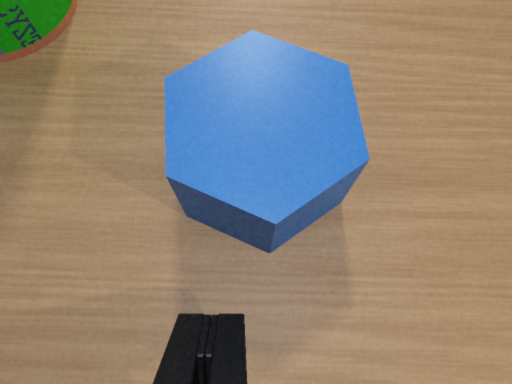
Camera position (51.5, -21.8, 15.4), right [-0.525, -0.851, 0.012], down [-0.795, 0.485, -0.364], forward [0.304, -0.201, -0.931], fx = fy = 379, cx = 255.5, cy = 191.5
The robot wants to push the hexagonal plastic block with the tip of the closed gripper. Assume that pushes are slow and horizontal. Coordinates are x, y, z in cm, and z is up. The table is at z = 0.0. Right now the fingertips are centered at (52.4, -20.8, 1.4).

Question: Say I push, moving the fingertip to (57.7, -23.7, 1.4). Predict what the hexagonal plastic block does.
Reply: It slides, and turns clockwise by about 15° (seen from above).

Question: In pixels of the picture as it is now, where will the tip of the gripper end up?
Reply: (209, 173)

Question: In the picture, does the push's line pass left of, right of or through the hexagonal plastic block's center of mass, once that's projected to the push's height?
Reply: Left of it

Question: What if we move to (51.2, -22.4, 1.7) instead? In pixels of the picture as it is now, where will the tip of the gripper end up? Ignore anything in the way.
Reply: (269, 337)

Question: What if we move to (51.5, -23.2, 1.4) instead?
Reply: (285, 315)

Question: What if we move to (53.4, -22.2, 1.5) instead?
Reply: (232, 283)
